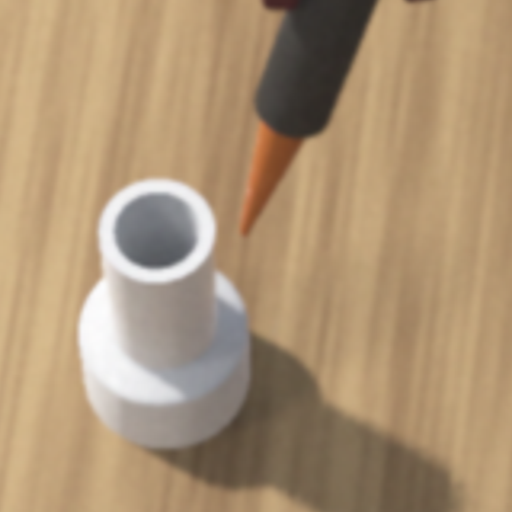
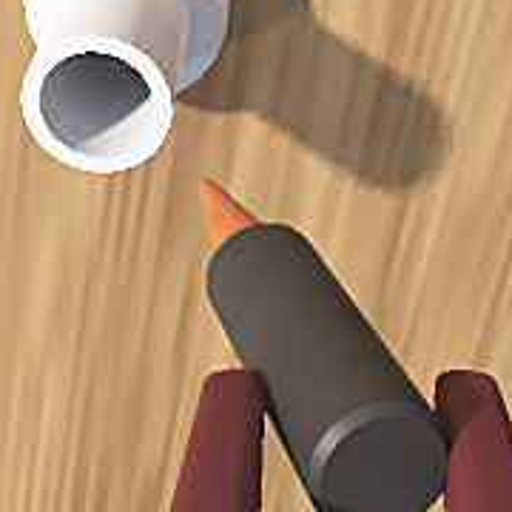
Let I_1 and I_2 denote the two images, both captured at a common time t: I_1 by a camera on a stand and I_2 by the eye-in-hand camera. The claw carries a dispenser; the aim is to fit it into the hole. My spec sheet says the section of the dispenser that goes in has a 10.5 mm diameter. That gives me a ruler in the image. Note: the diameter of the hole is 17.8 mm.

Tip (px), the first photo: [244, 232]
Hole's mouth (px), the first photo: [156, 230]
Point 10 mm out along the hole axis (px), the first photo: [154, 203]
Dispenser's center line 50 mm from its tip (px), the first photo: [312, 54]
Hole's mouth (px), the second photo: [96, 105]
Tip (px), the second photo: [206, 184]
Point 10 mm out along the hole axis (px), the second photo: [87, 134]
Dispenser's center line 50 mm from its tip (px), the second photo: [291, 324]
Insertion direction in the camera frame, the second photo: [-0.01, -0.53, 0.85]
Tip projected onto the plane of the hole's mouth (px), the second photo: [210, 152]
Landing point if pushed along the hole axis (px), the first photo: [244, 260]
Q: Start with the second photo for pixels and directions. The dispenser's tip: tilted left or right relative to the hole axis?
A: Left
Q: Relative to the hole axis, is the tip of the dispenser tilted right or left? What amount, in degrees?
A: Left, 13 deg
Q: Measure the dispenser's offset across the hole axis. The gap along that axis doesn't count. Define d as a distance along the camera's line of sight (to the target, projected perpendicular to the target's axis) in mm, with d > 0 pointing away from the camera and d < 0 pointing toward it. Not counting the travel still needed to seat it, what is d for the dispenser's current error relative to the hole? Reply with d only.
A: 3.5
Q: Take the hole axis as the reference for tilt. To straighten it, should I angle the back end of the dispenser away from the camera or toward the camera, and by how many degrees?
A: Away from the camera, 12 degrees
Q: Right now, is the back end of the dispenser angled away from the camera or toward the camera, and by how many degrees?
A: Toward the camera, 12 degrees
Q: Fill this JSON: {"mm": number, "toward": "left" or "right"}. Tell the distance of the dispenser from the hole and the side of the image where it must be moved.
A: {"mm": 18.6, "toward": "left"}
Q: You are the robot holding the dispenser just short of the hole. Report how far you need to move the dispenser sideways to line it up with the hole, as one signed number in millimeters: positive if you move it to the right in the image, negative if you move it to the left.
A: -18.6 mm
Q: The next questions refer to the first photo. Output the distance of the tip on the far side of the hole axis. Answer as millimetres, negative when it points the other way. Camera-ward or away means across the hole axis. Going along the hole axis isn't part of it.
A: -7.7
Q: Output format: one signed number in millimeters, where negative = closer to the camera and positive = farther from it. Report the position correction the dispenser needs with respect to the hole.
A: 7.7
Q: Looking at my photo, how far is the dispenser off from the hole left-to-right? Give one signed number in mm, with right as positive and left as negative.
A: +17.3 mm
